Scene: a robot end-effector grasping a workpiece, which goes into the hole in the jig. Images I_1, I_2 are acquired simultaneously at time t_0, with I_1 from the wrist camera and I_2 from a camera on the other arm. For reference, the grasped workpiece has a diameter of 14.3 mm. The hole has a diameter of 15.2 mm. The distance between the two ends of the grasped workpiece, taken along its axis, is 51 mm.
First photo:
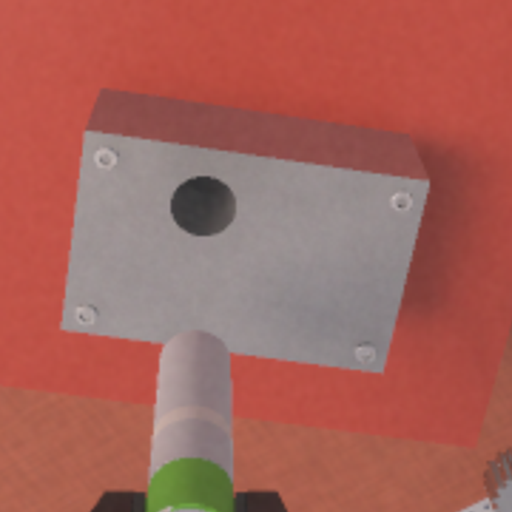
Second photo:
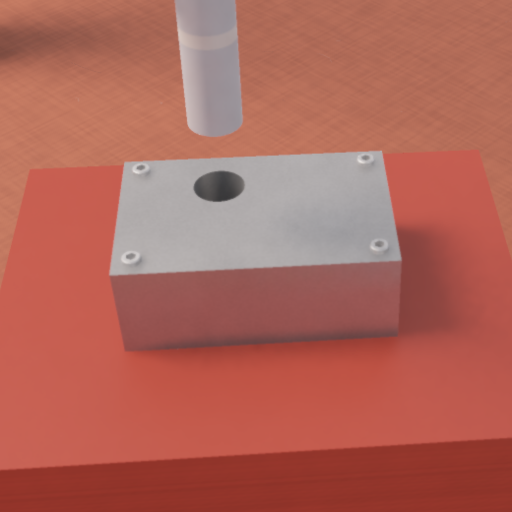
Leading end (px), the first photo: (195, 359)
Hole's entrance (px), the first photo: (203, 206)
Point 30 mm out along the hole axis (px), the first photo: (199, 271)
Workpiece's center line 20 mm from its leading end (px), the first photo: (193, 421)
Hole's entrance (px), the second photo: (219, 186)
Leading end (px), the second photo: (215, 122)
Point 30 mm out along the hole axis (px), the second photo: (210, 98)
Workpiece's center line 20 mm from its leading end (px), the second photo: (209, 53)
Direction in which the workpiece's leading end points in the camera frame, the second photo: [-0.02, 0.75, 0.66]
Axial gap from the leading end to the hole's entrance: 33.9 mm
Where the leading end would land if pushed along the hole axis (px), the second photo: (225, 223)
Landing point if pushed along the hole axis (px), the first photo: (200, 276)
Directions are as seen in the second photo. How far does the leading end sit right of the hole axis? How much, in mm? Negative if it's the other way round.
0.6
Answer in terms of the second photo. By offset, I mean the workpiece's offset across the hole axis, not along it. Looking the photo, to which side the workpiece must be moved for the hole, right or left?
Left
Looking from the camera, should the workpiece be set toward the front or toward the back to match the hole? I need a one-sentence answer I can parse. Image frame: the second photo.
It should be set toward the back.
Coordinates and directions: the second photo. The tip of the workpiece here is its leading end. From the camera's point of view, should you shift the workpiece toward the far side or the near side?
The far side
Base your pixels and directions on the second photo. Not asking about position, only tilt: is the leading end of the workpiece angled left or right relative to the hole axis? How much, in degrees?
0.8° left
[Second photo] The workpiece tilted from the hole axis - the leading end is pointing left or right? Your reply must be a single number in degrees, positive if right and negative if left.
-0.8
